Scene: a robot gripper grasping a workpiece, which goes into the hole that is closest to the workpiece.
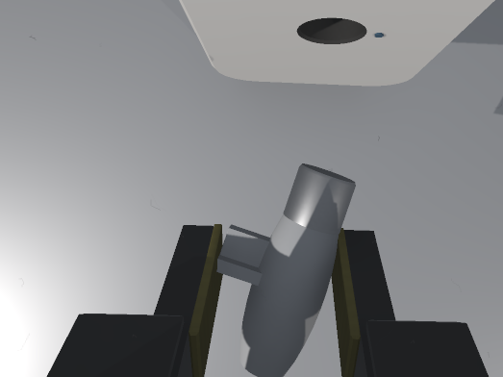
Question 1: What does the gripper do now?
Swing the workpiece's rear end 18° right and 9° closer to the camera, pivoting on its tip. Move the workpiece 0.9 mm farther from the camera. Then slide it straight in.
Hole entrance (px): (331, 32)
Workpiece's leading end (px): (328, 173)
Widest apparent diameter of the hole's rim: 64 px
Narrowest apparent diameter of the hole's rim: 24 px
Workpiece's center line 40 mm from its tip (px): (265, 355)
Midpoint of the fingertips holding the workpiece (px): (278, 249)
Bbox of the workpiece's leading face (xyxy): [301, 163, 355, 182]
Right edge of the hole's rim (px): (363, 32)
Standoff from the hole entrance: 31.0 mm
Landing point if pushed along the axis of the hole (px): (331, 30)
